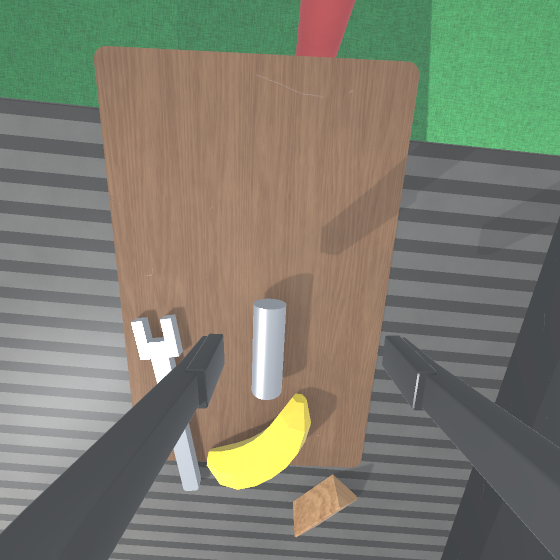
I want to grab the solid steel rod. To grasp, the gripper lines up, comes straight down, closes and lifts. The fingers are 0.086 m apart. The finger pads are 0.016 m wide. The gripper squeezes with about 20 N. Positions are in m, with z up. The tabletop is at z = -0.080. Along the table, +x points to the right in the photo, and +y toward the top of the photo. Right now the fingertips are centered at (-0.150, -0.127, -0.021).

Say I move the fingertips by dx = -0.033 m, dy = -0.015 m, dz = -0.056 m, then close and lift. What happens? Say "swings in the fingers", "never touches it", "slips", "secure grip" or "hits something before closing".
secure grip
